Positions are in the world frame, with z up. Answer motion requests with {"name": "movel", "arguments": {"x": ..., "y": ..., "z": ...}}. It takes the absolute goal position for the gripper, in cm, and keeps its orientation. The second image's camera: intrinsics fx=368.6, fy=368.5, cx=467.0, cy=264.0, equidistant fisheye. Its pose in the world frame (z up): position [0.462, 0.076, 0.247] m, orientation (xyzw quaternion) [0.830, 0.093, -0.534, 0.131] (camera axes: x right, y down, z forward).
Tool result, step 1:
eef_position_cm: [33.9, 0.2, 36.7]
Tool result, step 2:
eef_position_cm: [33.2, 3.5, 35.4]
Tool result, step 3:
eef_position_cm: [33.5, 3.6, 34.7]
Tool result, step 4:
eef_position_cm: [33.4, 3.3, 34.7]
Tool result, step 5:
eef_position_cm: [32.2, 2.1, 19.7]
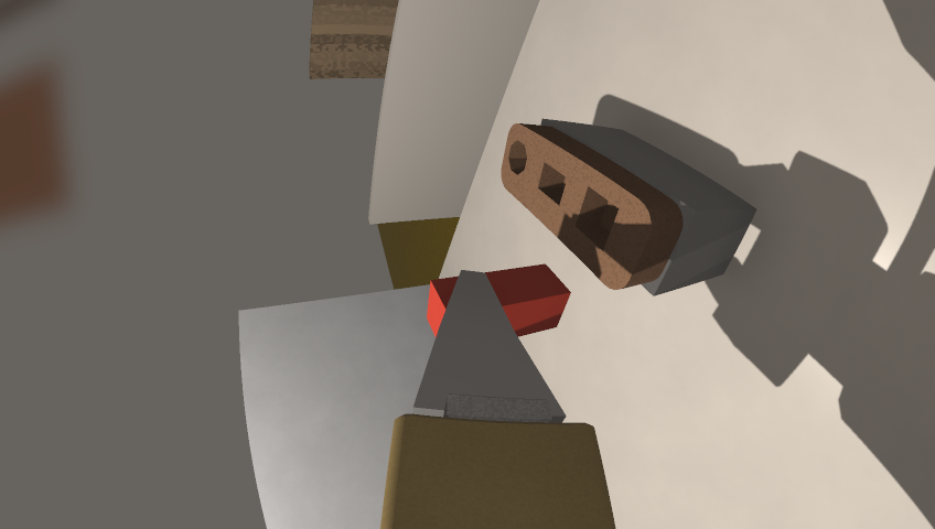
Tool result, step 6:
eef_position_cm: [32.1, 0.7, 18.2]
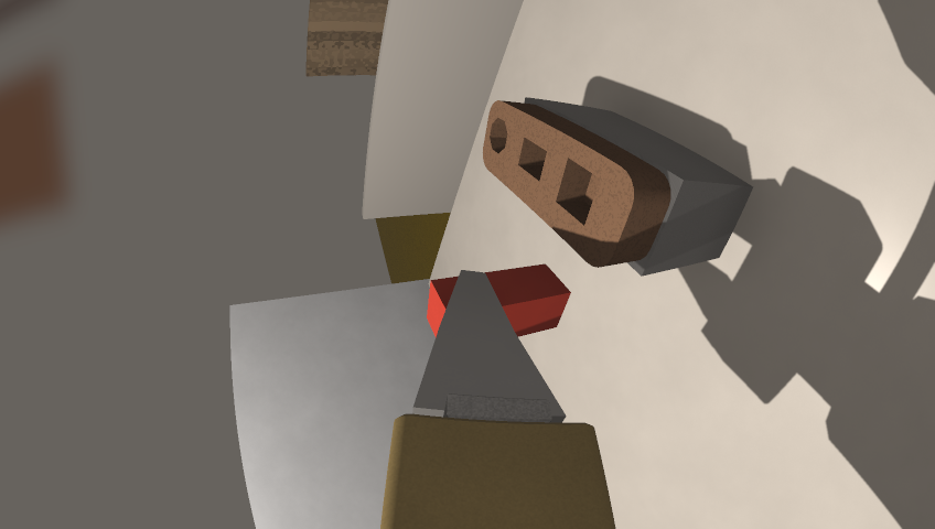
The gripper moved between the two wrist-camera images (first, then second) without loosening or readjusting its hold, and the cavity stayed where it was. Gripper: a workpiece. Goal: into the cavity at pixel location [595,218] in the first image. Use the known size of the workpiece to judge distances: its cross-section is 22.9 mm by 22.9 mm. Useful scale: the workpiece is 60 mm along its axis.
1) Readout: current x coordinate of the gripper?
32.1 cm

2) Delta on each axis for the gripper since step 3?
[-1.4, -2.9, -16.5]
